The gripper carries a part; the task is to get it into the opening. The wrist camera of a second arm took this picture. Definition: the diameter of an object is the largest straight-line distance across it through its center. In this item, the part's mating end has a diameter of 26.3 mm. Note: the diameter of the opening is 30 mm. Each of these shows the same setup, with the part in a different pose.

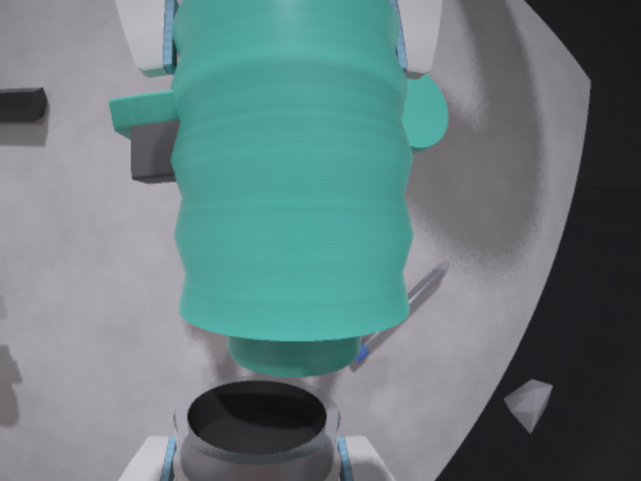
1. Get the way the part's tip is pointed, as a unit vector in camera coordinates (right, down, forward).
[0.03, 0.97, 0.24]

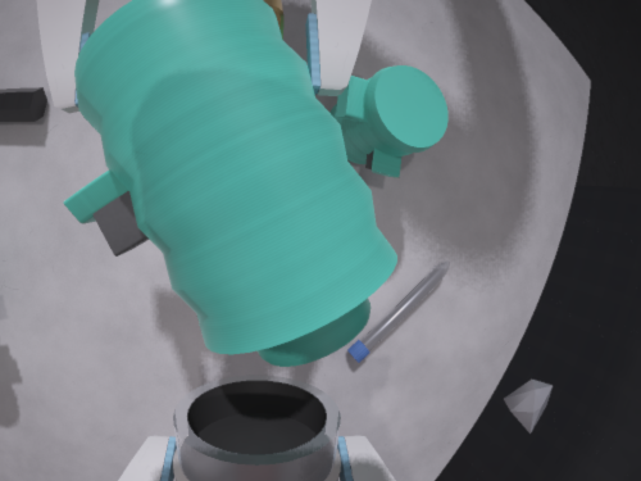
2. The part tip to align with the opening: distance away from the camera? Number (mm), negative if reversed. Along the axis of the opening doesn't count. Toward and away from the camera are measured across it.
-7
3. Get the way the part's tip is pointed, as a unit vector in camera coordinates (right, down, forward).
[0.45, 0.85, 0.26]
